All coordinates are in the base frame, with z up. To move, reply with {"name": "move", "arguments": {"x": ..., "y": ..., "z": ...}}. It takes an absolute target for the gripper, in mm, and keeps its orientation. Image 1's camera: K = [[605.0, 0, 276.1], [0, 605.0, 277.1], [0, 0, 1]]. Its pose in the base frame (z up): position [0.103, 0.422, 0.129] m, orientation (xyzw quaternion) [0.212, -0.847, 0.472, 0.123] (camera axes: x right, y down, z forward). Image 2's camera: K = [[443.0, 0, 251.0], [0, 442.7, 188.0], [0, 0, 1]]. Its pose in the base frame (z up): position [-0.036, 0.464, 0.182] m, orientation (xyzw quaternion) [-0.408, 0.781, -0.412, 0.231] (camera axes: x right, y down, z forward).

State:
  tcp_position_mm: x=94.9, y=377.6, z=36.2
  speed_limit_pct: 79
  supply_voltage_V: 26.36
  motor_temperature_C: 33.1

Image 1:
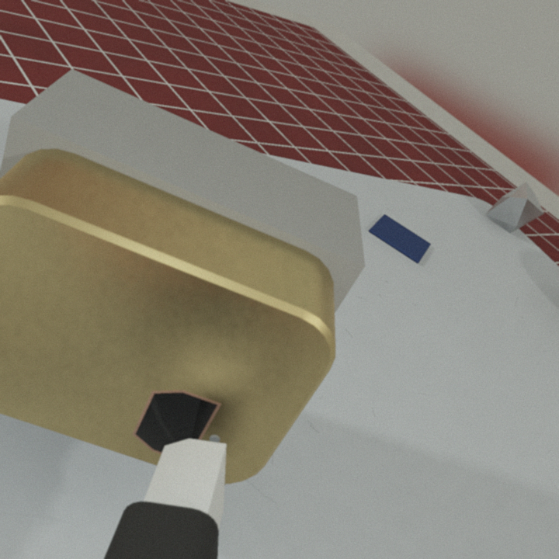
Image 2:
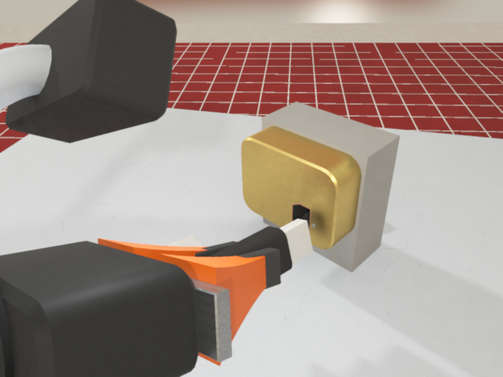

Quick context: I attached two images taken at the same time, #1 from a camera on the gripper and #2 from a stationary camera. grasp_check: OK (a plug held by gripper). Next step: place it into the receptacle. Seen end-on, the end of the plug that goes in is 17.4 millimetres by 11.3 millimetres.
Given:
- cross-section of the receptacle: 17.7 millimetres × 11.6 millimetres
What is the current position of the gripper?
x=94.9, y=377.6, z=36.2
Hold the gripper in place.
{"name": "move", "arguments": {"x": 94.9, "y": 377.6, "z": 36.2}}
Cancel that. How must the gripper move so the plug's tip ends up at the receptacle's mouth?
{"name": "move", "arguments": {"x": 103.0, "y": 372.2, "z": 39.0}}
